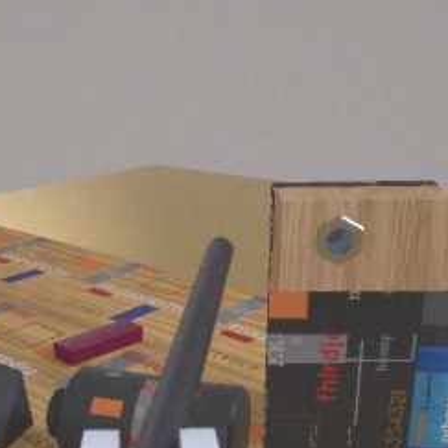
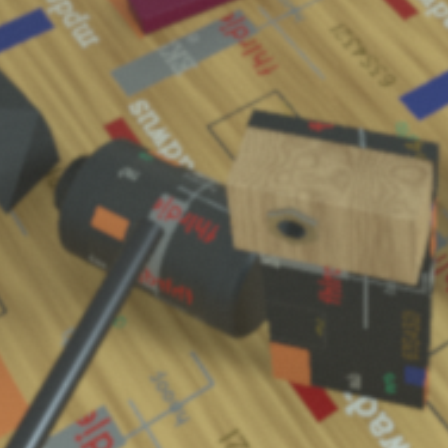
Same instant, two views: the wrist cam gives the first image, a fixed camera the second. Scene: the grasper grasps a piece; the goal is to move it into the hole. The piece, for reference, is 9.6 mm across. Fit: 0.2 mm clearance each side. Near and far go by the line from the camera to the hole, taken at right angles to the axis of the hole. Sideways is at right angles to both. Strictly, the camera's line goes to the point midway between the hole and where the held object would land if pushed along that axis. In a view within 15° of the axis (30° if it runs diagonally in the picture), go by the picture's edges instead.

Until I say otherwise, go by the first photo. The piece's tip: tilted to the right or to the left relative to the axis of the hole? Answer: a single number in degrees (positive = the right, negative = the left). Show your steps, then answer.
Tip at (220, 249)
50 mm back along its center line: (202, 307)
If it were straight, that would be at (225, 297)
The difference has a component of 25.6 px to the left
At about 3.43 px/mm, that's 25.6 / 3.43 = 7.5 mm
Its rear end leans asin(7.5 / 50) = 9° that way, so its tip points to the right
Answer: 9
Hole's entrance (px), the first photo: (340, 241)
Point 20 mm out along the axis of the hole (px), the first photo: (351, 257)
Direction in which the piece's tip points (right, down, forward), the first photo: [0.19, -0.40, 0.90]
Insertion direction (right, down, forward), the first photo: [0.06, -0.34, 0.94]
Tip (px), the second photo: (151, 226)
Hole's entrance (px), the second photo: (291, 229)
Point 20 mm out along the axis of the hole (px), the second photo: (273, 282)
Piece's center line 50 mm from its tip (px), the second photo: (71, 365)
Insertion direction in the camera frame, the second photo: [0.23, -0.67, 0.71]
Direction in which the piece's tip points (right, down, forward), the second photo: [0.35, -0.69, 0.64]
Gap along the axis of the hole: 9.2 mm
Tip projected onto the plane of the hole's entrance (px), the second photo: (161, 203)
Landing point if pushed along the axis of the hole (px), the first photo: (219, 243)

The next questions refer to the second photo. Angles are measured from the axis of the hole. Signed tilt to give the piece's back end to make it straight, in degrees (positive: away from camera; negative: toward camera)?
-6°

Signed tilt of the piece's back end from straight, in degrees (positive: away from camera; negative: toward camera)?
+6°
